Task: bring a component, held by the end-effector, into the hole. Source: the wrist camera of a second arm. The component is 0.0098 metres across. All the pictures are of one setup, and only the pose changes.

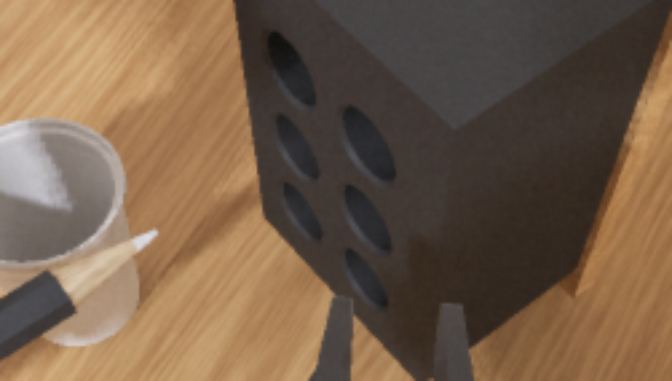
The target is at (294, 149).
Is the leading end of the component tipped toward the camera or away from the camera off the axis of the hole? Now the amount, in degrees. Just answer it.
0°
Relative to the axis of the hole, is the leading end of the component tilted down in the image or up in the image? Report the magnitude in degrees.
0°
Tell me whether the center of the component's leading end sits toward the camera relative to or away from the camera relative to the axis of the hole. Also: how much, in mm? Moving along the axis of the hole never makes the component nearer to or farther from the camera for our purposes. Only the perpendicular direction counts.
Toward, 0.1 mm

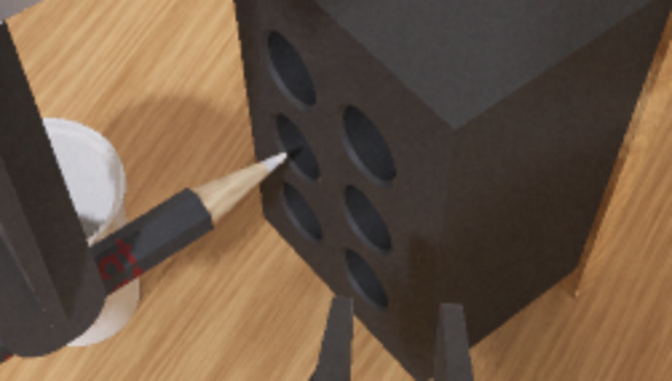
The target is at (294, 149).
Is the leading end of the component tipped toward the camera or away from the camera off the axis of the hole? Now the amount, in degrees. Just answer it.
0°
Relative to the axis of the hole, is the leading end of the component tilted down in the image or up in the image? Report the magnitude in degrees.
0°
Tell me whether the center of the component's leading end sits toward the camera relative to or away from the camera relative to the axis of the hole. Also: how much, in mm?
0.0 mm

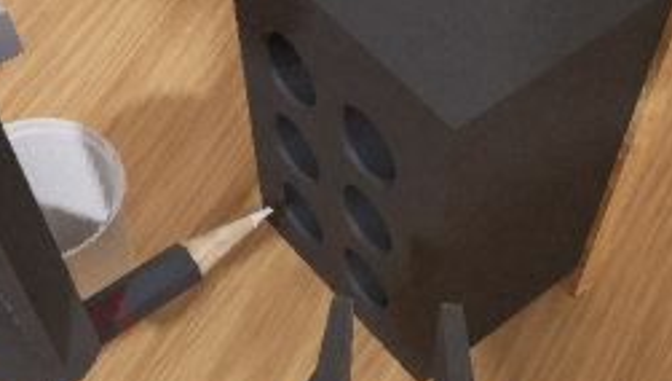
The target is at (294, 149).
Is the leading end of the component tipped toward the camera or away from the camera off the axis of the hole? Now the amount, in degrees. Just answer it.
0°
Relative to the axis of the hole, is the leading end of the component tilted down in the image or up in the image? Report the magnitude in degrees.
0°
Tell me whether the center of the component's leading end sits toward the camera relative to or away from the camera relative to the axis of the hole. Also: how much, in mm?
Away, 14.3 mm

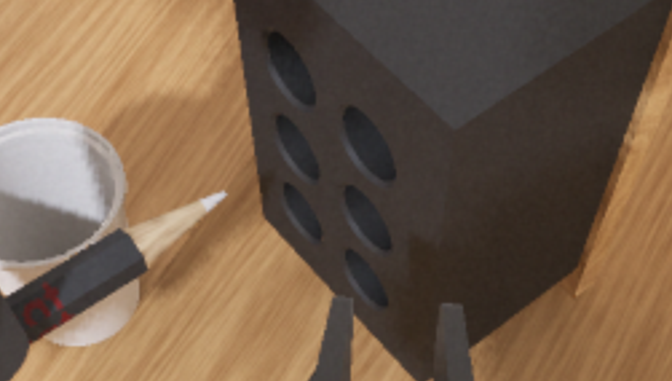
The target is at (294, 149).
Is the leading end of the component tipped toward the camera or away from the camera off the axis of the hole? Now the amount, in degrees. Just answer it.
Away, 1°
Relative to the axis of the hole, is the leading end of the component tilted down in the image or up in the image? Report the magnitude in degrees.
0°
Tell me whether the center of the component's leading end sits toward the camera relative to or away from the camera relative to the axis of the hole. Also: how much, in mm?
Toward, 3.1 mm

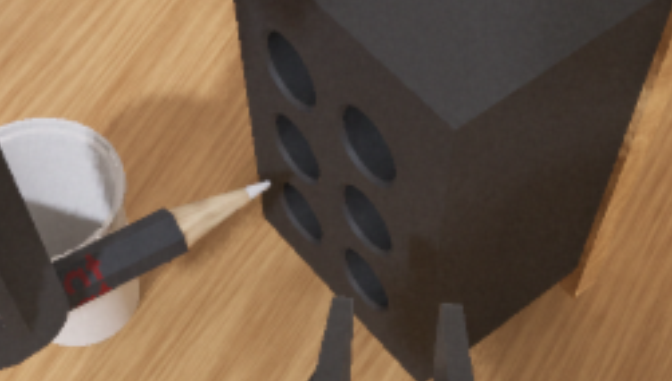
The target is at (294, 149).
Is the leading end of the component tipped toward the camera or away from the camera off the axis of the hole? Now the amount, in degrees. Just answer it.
Toward, 1°
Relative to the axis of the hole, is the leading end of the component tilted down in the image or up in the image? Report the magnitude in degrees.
Down, 5°
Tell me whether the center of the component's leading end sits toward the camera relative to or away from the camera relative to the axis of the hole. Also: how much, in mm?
Toward, 2.1 mm

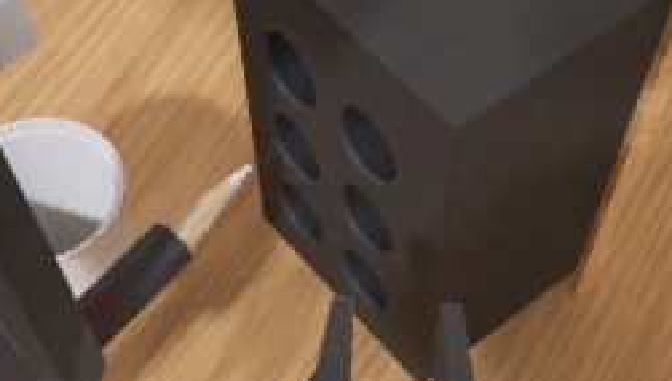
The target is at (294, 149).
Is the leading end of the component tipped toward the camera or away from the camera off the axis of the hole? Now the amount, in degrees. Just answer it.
Away, 2°
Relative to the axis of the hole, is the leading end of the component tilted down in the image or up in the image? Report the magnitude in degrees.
Up, 12°
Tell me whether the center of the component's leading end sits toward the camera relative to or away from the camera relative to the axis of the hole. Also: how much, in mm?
Toward, 5.1 mm

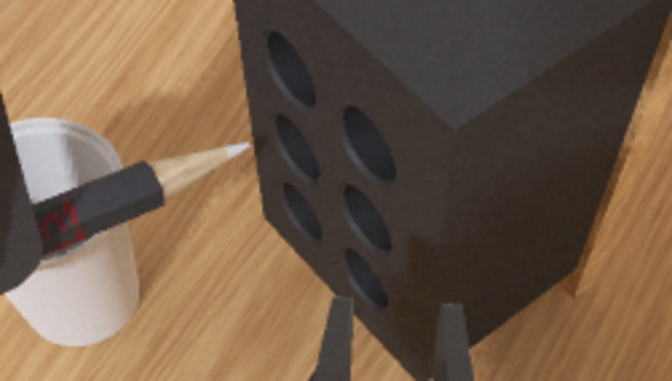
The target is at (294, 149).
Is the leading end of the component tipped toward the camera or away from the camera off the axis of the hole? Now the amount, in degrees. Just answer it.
Away, 1°
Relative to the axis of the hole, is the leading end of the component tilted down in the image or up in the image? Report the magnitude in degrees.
Down, 9°
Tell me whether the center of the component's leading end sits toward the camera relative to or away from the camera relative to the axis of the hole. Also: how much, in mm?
Away, 2.5 mm

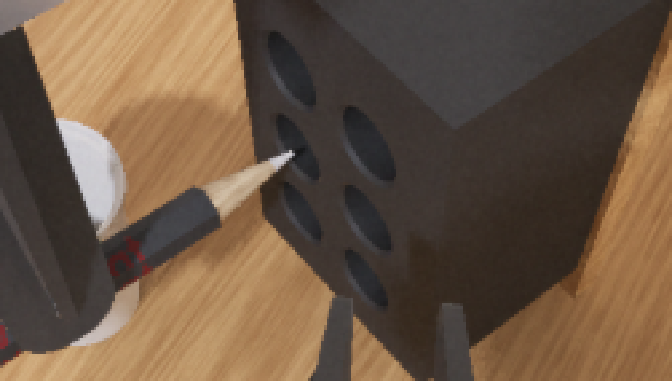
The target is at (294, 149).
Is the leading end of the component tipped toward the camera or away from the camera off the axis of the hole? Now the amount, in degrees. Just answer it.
0°
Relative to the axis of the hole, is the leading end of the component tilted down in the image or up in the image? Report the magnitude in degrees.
0°
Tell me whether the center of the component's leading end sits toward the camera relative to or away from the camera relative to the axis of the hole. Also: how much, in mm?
Away, 1.7 mm
